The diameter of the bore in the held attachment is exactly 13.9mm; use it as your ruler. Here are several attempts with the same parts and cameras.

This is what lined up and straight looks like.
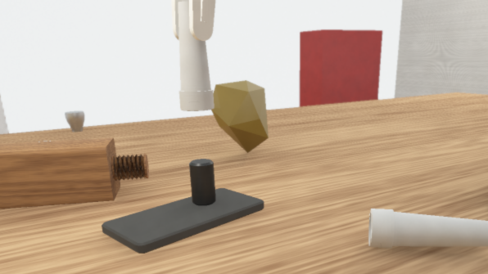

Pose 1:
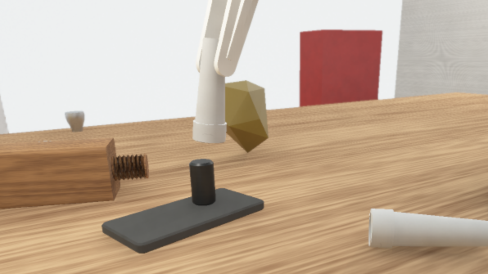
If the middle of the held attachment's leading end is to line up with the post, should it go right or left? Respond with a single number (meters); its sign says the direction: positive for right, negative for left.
-0.0048
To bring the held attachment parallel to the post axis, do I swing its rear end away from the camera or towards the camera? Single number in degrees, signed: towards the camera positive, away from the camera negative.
-2
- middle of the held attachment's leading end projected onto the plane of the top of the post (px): [210, 161]
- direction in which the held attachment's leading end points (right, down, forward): [-0.10, 0.93, 0.35]
